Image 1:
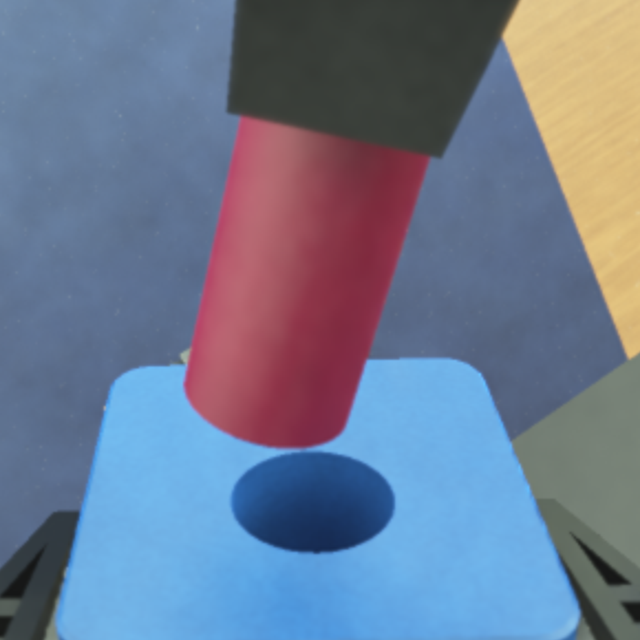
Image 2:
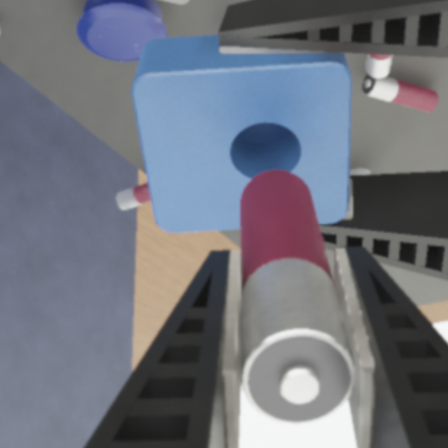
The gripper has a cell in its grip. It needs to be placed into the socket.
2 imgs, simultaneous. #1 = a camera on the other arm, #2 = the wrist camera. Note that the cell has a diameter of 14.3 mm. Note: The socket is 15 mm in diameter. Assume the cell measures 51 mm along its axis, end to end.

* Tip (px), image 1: (265, 401)
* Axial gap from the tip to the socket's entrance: 11 mm
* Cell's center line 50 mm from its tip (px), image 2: (299, 380)
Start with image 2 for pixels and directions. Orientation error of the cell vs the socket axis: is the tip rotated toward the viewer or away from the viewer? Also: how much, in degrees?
Away, 14°
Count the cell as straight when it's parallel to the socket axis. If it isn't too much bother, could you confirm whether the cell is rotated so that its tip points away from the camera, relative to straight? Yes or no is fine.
Yes
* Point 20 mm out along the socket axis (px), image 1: (311, 302)
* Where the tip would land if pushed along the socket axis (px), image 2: (273, 167)
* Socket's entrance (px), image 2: (265, 152)
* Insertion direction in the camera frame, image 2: [-0.03, -0.53, 0.85]
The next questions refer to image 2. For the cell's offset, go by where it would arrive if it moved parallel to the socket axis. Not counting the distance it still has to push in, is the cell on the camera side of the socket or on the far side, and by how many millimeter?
On the far side, 4 mm.
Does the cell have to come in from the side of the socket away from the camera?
Yes
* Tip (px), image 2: (276, 202)
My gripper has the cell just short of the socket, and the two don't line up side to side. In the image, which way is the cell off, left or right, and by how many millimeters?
Right, 1 mm
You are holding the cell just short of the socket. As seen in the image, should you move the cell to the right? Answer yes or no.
No
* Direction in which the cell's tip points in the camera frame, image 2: [-0.03, -0.31, 0.95]
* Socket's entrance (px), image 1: (312, 498)
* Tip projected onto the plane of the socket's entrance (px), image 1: (268, 509)
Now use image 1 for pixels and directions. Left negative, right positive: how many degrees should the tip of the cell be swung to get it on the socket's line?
14°
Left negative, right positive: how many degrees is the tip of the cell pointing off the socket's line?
-14°
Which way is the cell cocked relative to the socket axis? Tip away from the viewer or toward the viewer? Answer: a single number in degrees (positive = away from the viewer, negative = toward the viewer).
0
